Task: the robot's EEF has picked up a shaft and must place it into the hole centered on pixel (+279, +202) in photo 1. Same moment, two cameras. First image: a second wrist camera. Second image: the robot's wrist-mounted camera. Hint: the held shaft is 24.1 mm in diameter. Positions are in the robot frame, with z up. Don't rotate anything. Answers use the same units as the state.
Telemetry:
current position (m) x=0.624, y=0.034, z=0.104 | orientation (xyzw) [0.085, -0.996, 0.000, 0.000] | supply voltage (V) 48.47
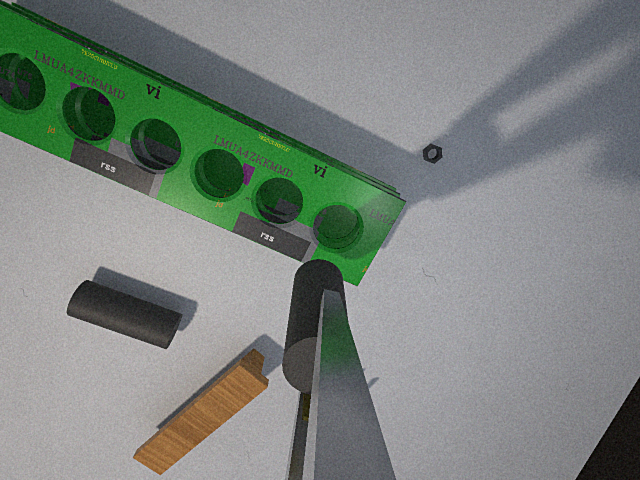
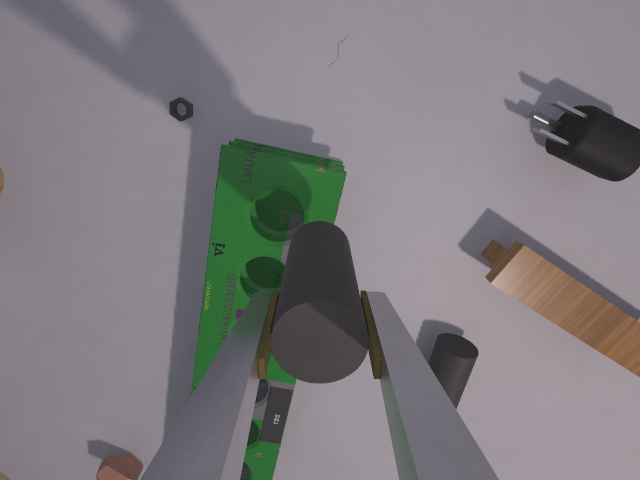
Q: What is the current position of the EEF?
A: x=0.624, y=0.034, z=0.104
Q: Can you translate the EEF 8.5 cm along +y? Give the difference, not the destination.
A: x=0.000, y=0.085, z=0.000
